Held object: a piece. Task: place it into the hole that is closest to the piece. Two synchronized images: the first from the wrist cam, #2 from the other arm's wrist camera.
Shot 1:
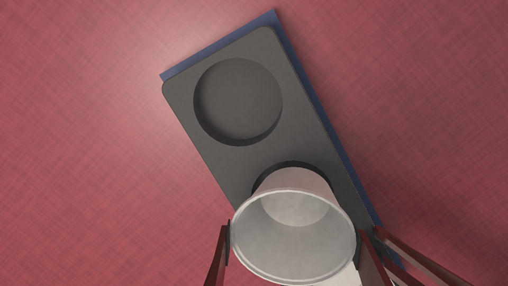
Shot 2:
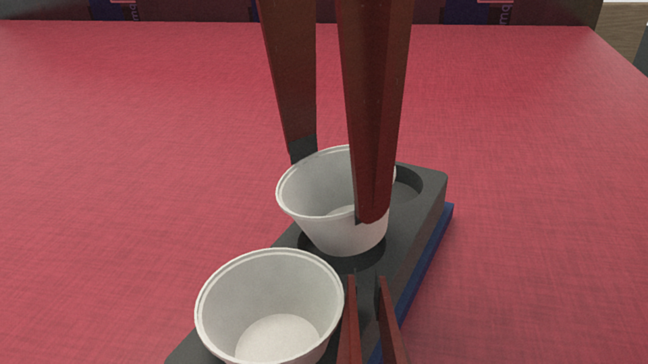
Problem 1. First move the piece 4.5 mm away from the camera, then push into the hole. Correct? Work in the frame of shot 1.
No. Swing the piece's tail end 7 degrees right and 10 degrees toward the camera, pivoting on its leading end. Then make that move, and guide it straight in.
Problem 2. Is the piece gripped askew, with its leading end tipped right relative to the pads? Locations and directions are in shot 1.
yes
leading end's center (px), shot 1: (295, 198)
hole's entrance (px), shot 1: (292, 199)
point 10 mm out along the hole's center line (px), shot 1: (293, 207)
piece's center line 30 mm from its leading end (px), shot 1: (291, 235)
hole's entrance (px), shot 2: (341, 241)
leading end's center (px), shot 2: (349, 228)
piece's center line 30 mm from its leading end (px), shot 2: (336, 184)
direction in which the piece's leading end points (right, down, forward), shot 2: [0.25, 0.80, 0.55]
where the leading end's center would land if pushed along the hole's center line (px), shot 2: (349, 239)
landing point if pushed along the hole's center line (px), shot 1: (294, 192)
